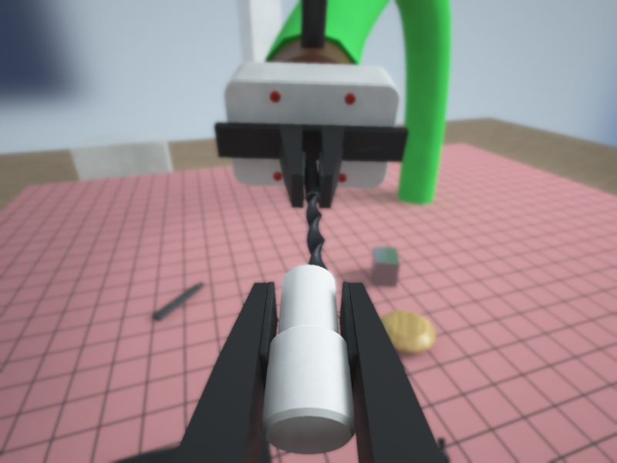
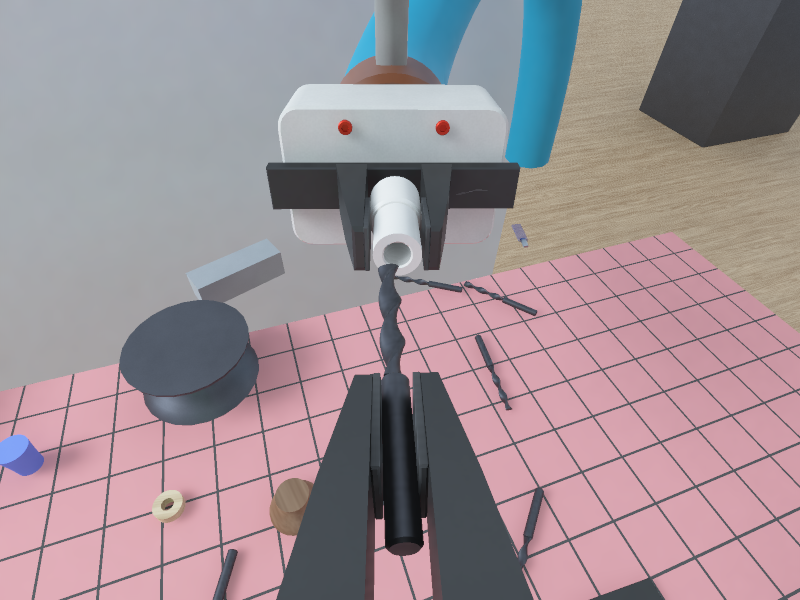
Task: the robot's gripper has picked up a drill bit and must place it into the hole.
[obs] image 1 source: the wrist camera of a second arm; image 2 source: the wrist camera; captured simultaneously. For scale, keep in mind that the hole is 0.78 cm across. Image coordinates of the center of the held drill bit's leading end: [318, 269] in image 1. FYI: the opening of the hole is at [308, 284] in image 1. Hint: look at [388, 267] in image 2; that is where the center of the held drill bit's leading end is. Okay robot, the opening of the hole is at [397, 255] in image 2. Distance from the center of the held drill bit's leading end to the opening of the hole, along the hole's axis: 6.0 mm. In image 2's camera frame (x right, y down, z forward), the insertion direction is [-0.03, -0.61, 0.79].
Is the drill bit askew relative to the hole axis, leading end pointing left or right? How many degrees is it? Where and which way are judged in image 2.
Left, 1°
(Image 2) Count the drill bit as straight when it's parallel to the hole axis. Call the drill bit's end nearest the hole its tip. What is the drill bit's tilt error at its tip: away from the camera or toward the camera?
The tip is off by 2° toward the camera.
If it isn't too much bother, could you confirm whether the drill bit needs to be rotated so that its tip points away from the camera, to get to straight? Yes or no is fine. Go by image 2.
Yes
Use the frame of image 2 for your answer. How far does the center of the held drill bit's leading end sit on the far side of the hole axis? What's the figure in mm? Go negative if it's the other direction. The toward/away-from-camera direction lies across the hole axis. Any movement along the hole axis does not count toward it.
0.2
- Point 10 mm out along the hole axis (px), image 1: [308, 259]
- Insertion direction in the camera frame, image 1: [0.00, 0.60, -0.80]
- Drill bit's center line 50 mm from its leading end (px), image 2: [397, 424]
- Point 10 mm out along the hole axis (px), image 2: [398, 275]
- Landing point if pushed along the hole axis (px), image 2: [388, 256]
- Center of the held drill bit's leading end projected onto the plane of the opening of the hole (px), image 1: [318, 285]
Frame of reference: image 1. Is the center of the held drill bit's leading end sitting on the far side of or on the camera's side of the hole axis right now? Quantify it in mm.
Far side, 0.3 mm
